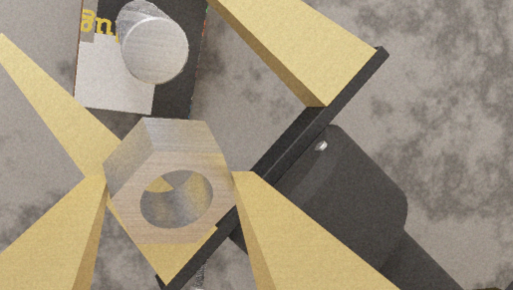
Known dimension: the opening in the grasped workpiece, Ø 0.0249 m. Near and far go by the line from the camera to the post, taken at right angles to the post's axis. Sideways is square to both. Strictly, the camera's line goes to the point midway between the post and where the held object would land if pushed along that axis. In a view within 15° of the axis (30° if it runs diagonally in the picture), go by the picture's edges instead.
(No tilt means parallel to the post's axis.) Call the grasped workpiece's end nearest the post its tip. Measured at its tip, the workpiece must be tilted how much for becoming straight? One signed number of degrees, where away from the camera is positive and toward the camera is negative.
+17°
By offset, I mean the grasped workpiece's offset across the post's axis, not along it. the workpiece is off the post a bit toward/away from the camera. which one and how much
away, 37.1 mm
